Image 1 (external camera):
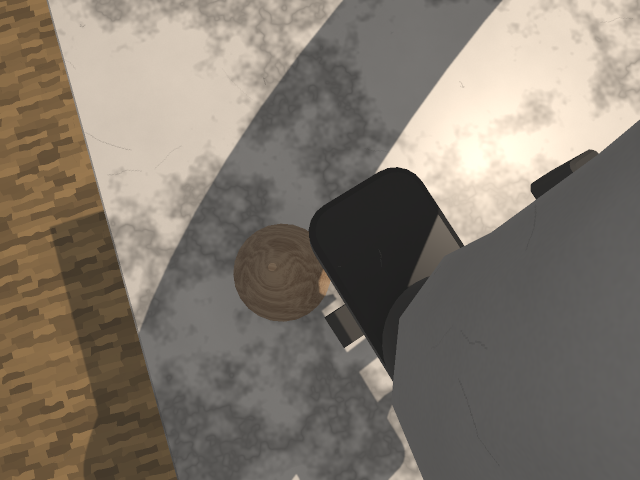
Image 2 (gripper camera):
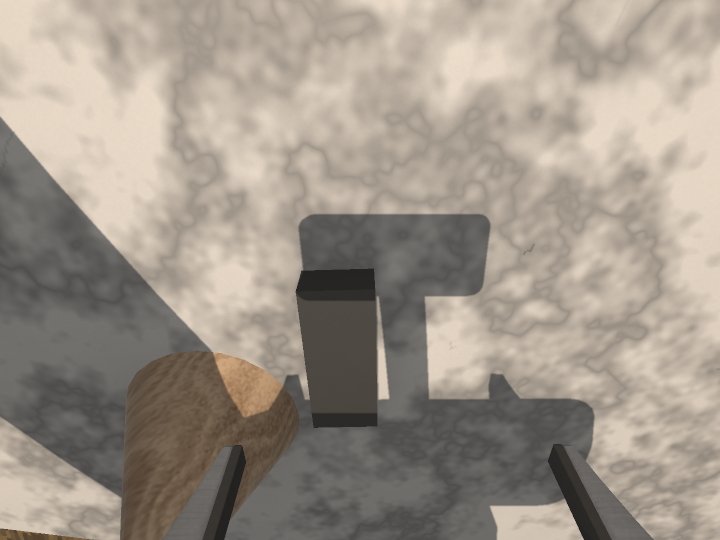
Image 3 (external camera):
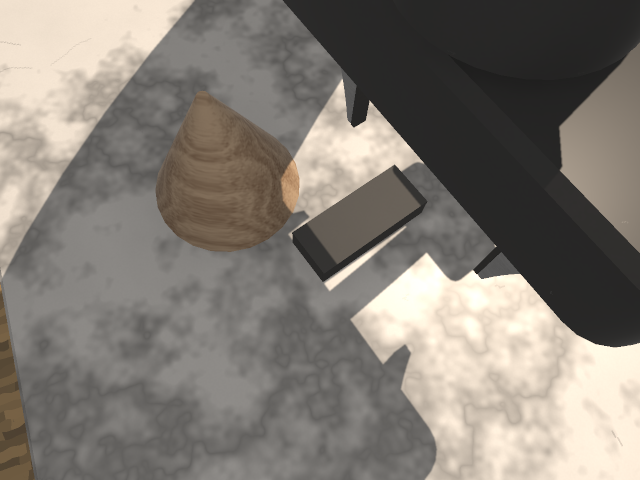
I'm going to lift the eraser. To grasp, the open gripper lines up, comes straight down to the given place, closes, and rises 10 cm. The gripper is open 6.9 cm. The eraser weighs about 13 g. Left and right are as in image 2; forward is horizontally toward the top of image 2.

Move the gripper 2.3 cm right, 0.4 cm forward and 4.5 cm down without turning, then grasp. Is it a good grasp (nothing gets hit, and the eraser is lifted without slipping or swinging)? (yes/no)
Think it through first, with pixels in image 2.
Open fingertips: (350, 319) and (564, 318)
Their height above the table: 0.5 cm
Way in: a finger hits the eraser at (344, 326).
Answer: no

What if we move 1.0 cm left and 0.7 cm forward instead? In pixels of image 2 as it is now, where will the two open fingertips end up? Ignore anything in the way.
(196, 431) and (512, 430)
